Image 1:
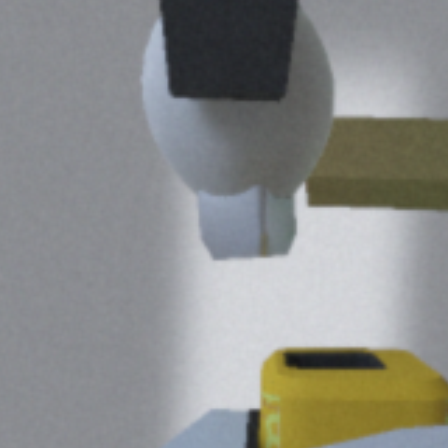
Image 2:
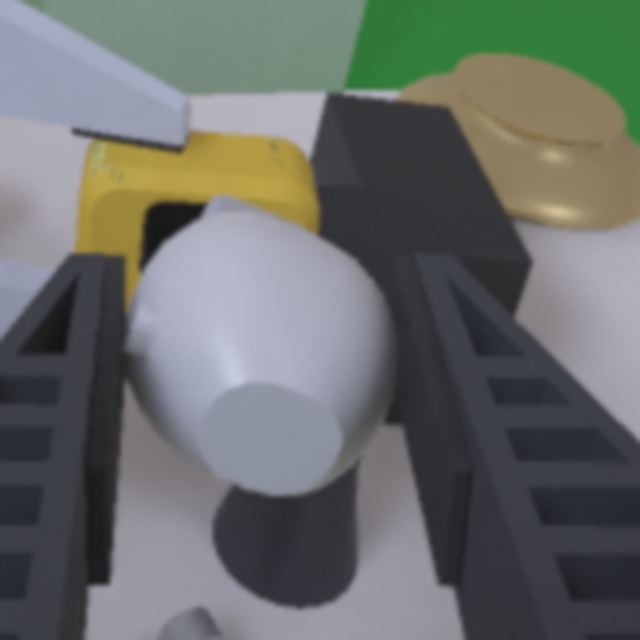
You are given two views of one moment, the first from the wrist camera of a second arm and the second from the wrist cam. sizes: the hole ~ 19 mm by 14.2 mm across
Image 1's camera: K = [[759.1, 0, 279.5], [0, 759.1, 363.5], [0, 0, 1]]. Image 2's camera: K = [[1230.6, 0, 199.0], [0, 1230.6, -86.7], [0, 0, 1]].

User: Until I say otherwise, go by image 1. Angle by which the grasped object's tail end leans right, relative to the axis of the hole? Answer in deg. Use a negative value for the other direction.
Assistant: -4

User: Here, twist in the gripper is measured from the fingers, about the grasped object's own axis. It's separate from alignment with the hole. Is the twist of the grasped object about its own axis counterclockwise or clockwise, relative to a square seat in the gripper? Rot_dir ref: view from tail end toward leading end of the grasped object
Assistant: clockwise

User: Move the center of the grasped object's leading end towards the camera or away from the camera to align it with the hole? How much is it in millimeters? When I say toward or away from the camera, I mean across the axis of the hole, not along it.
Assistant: 4.4 mm towards

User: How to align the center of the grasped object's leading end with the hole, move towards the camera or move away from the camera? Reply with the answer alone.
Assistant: towards

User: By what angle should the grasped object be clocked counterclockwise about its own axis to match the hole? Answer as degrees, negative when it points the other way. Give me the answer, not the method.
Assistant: +20

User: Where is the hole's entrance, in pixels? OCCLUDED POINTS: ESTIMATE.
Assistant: [332, 359]

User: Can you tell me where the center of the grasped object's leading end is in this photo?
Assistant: [251, 257]

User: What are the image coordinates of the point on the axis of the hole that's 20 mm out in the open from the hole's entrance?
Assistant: [335, 237]

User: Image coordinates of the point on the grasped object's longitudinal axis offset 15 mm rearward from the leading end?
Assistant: [246, 166]

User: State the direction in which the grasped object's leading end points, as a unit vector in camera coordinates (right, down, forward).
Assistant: [0.06, 0.99, 0.15]

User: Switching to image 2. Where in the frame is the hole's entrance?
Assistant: [205, 245]

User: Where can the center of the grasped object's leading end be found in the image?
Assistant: [248, 235]

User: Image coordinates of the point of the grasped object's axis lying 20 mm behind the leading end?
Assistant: [256, 315]

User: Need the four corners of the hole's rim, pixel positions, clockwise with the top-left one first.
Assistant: [149, 203], [268, 212], [258, 287], [142, 278]

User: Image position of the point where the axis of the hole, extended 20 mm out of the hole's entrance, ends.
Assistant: [206, 326]

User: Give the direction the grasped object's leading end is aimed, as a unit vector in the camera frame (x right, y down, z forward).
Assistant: [-0.02, -0.26, 0.96]

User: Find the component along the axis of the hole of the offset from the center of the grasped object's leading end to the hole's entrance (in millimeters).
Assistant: 16.5

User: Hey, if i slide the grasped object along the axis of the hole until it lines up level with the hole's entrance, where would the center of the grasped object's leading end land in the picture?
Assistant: [243, 175]

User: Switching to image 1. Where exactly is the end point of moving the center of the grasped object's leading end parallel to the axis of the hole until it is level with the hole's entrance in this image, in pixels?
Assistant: [251, 354]

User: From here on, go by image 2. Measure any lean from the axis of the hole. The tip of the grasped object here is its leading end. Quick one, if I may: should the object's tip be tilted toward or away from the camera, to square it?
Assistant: Toward
